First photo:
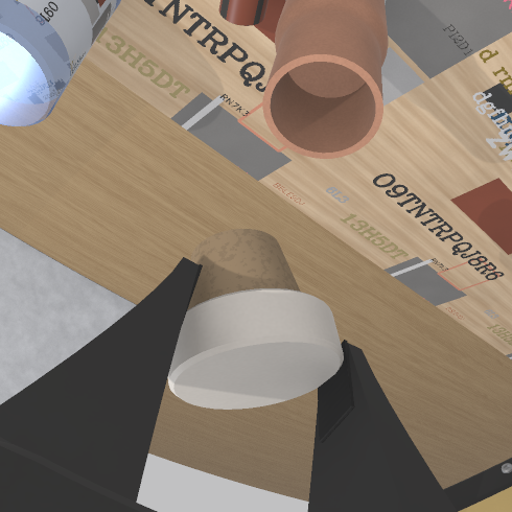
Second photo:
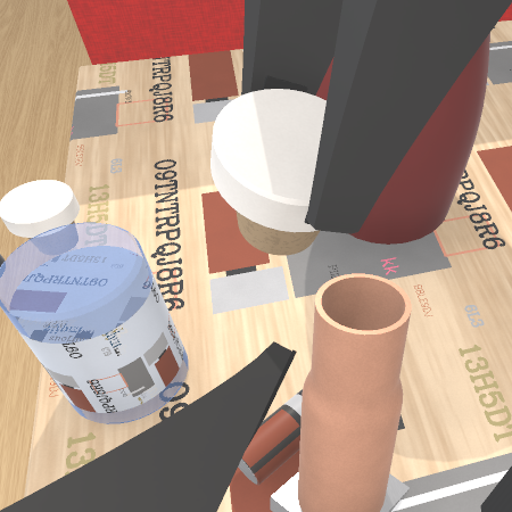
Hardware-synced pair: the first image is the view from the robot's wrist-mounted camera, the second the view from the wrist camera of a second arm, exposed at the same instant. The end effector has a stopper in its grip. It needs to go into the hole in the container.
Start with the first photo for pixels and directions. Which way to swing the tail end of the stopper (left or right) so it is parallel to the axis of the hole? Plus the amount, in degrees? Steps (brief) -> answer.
Leading end at x=235, y=256
30 mm back along its center line: x=255, y=366
If it were straight, that would be at x=211, y=354
The difference has a component of 45.1 px right
At about 4.61 px/mm, that's 45.1 / 4.61 = 9.8 mm
Its tail end leans asin(9.8 / 30) = 19° that way, so its leading end points left
=> 19 deg left
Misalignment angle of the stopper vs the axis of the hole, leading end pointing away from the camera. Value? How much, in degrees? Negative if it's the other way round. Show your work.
If it were straight, the stopper would be seen about 47° from end-on
It's seen about 56° from end-on
Its tail end leans 56 - 47 = 9° farther from the camera, so its leading end points closer to the camera
=> -9
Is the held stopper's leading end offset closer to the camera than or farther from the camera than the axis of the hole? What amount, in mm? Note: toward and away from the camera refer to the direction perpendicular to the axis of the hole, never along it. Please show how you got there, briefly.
The first photo: leading end at x=235, y=256, hole at x=322, y=109
The second photo: leading end at x=278, y=223, hole at x=363, y=302
Let g be the gap along the axis, d the offset away from the first photo's camera, and s the offset to the right in the first photo
s ≈ -14.3 mm
In the first photo it looks 38.5 mm out along the axis: 0.5 g + 0.86 d + 0.08 s = 38.5
In the second photo it looks 19.9 mm out along the axis: 0.78 g - 0.5 d - 0.38 s = 19.9
Solving: g = 35.0 mm, d = 25.7 mm
=> 25.7 mm farther
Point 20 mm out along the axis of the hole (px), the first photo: x=317, y=150
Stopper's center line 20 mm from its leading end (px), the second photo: x=288, y=177
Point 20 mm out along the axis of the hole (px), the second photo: x=369, y=254
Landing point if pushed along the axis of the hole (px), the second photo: x=277, y=315
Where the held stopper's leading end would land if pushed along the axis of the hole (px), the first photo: x=257, y=172
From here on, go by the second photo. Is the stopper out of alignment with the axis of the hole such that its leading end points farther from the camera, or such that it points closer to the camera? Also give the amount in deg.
19 deg farther
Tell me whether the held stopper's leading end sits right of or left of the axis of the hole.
Left
